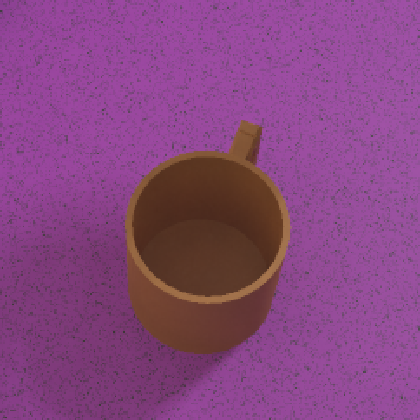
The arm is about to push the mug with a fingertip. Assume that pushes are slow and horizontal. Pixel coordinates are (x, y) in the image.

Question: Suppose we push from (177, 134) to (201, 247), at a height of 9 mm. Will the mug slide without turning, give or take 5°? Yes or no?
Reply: Yes
